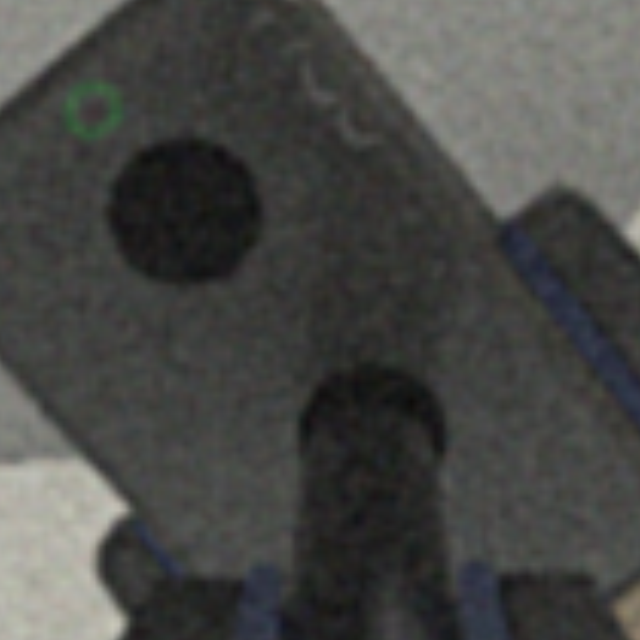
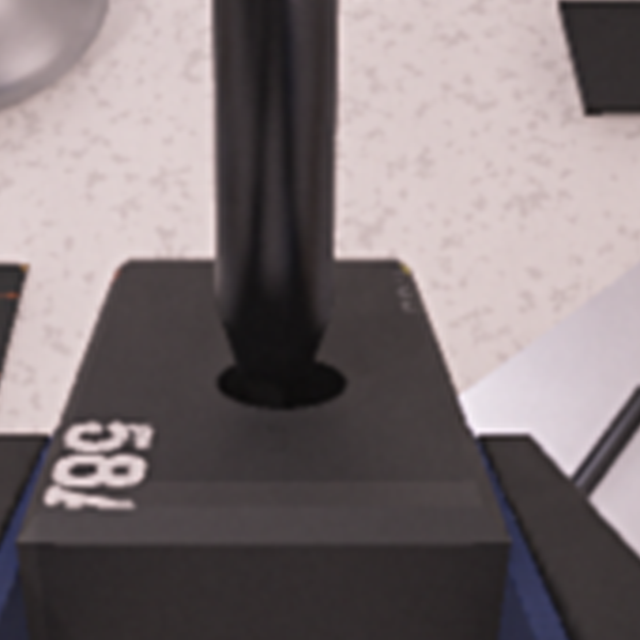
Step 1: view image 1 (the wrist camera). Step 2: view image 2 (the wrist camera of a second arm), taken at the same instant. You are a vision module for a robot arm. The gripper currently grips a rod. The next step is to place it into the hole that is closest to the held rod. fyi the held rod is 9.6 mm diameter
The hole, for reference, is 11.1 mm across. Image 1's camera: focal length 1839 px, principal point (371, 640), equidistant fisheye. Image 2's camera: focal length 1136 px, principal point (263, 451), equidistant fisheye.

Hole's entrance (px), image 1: (373, 435)
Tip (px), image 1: (369, 448)
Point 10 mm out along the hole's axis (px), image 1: (374, 478)
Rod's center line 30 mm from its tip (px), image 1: (371, 607)
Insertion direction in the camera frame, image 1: [-0.01, -0.40, 0.92]
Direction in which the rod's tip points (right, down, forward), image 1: [-0.01, -0.40, 0.91]
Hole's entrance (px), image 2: (281, 381)
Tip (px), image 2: (274, 368)
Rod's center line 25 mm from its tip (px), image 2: (275, 66)
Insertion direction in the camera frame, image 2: [0.00, 0.89, 0.46]
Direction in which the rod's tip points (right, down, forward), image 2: [0.00, 0.89, 0.46]
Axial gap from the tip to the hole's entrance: 1 mm
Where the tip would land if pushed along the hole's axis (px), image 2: (274, 382)
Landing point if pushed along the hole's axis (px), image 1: (368, 442)
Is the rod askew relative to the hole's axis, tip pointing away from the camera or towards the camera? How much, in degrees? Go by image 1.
0 degrees
